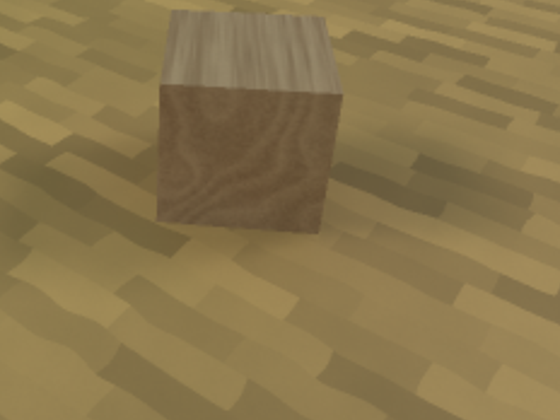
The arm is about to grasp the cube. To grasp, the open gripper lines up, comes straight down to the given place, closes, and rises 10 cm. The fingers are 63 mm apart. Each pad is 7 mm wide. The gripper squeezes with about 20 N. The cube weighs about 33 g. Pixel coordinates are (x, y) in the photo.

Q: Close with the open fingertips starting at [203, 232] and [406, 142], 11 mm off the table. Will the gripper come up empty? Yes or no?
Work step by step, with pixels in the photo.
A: Way in: clear.
The fingers overlap it by 27 mm from their tips.
They meet a corner or a slope.
That's too steep for friction to hold.
Answer: Yes
